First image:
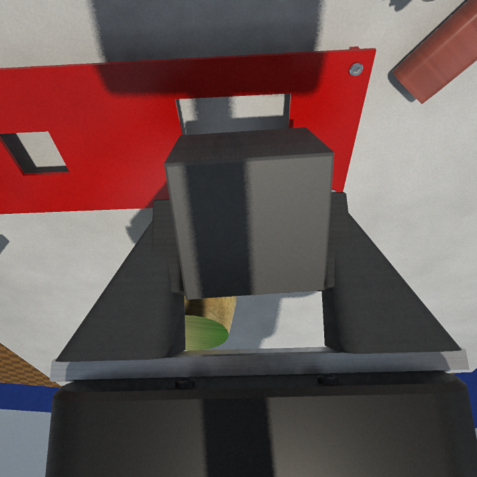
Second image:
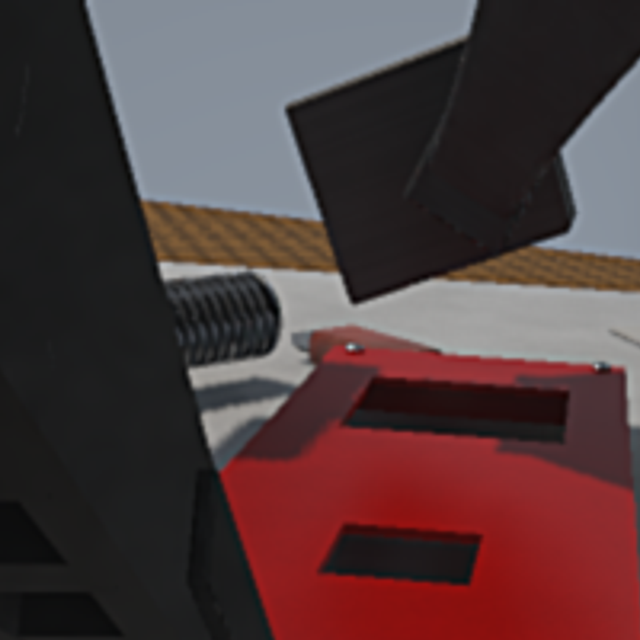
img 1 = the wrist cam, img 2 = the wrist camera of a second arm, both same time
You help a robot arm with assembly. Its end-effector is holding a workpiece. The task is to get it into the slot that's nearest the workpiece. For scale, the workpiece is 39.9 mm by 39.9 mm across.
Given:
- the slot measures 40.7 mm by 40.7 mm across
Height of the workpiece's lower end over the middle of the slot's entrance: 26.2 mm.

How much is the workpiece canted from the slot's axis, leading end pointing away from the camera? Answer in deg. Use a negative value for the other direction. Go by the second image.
-5

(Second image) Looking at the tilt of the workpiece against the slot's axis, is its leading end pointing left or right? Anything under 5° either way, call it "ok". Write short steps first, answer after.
Leading end at [471, 259]
30 mm back along its center line: [419, 83]
If it were straight, that would be at [480, 74]
The difference has a component of 61.3 px left
At about 5.76 px/mm, that's 61.3 / 5.76 = 10.6 mm
Its back end leans asin(10.6 / 30) = 21° that way, so its leading end points right
Answer: Right

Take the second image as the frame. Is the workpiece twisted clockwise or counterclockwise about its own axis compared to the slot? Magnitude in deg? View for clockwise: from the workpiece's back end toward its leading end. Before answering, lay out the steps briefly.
Across its leading end, its midline runs from [373, 292] to [572, 225]
Matched to the slot, that would run from [373, 292] to [572, 225]
So it's rolled about 0°
Answer: 0°

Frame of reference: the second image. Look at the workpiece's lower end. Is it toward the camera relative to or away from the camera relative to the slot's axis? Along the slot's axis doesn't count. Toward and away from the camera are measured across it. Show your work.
The second image: leading end at [471, 259], slot at [461, 407]
The first image: leading end at [246, 190], slot at [235, 145]
Let g be the gap along the axis, d the offset away from the second image's camera, and s the offset to the right in the second image
s ≈ 0.4 mm
In the second image it looks 26.2 mm out along the axis: 0.97 g + 0.24 d = 26.2
In the first image it looks 3.4 mm across the axis (right is positive): 0.99 d + 0.14 s = 3.4
Solving: g = 26.2 mm, d = 3.4 mm
Answer: Away

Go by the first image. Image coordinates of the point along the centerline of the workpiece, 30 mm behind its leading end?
[252, 229]

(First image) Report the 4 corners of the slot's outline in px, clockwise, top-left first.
[175, 99], [291, 93], [285, 183], [192, 187]

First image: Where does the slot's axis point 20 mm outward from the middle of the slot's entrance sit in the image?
[236, 178]

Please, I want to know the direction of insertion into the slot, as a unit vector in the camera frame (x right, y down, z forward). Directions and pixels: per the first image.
[-0.01, -0.75, 0.67]

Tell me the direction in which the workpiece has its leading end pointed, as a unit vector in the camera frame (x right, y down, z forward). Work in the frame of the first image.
[-0.04, -0.45, 0.89]

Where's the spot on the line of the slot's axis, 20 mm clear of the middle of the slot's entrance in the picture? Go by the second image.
[467, 298]

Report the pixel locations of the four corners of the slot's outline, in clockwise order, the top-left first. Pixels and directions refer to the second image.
[373, 375], [570, 390], [564, 444], [337, 427]

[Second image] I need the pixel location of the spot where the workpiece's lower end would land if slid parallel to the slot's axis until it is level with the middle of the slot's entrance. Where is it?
[463, 403]

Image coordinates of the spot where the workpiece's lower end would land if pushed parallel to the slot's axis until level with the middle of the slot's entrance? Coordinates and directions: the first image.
[244, 145]

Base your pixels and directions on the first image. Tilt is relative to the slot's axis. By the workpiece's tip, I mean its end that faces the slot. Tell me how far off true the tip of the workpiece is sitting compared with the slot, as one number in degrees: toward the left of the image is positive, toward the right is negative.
2°

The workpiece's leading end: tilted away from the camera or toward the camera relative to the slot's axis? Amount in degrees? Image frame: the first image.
Away, 21°

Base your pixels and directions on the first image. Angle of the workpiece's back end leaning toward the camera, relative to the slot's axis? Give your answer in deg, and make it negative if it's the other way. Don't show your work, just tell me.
21
